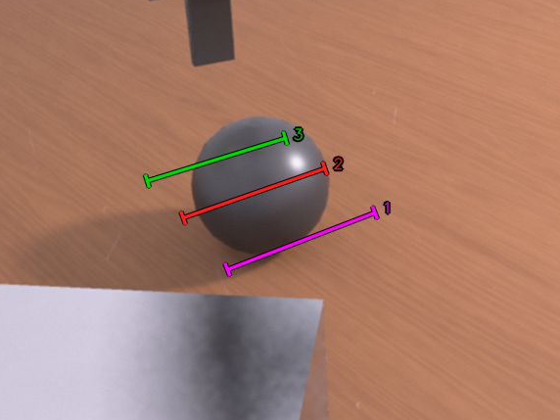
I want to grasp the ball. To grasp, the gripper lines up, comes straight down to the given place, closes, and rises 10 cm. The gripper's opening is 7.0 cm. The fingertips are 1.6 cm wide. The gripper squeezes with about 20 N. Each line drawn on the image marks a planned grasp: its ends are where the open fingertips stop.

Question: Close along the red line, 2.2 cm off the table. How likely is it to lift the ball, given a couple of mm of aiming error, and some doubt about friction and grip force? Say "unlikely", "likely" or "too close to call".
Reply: likely
